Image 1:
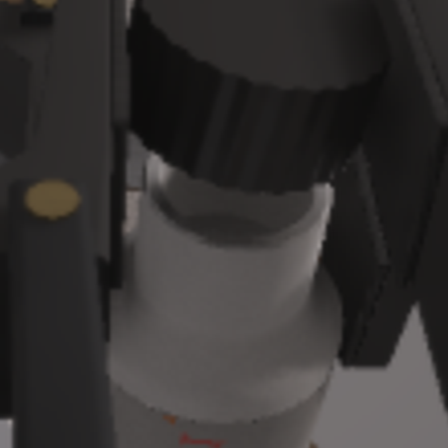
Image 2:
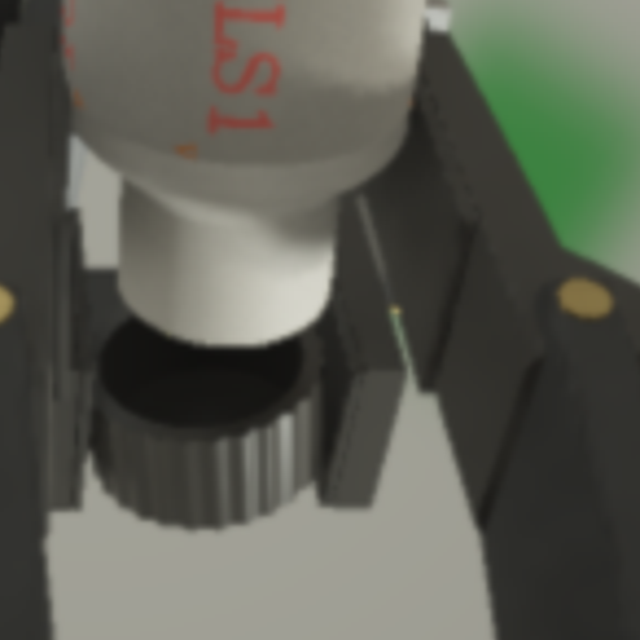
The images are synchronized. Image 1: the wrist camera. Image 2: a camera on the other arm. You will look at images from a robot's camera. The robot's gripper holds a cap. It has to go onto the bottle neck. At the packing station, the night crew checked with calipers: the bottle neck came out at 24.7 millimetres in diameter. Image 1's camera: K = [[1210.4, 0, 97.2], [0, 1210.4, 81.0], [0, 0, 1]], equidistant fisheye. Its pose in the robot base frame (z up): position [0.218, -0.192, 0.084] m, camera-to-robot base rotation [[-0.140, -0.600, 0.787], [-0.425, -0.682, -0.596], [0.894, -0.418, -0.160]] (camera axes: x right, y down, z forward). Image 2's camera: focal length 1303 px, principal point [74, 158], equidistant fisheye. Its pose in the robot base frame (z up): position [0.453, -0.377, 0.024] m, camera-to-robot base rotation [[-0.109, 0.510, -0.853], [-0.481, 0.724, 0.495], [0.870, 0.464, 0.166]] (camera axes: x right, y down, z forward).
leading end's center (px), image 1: [237, 109]
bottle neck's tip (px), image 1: [237, 181]
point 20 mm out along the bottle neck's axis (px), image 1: [259, 54]
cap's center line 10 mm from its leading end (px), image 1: [257, 42]
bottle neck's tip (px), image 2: [222, 280]
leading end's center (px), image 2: [200, 357]
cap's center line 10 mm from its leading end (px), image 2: [204, 418]
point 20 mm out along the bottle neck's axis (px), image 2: [211, 409]
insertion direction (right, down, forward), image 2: [0.00, -0.86, -0.51]
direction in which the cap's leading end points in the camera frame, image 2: [-0.11, -0.85, -0.51]
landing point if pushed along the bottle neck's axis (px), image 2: [207, 276]
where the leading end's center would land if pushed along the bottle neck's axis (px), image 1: [225, 185]
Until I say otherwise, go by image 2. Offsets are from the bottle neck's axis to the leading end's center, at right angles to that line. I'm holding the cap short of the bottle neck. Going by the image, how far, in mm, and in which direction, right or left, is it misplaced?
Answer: 1.9 mm, left
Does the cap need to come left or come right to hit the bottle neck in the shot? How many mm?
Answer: Right, 1.9 mm
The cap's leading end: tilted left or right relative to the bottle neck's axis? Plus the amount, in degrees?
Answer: left, 6.5°
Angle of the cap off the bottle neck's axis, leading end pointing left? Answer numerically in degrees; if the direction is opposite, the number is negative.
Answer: 6.5
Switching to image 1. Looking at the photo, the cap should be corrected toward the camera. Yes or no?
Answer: No
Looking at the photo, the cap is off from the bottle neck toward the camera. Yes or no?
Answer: Yes
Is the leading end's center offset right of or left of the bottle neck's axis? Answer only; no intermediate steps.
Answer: left
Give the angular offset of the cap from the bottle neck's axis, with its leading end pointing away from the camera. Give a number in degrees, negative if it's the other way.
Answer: -1.6
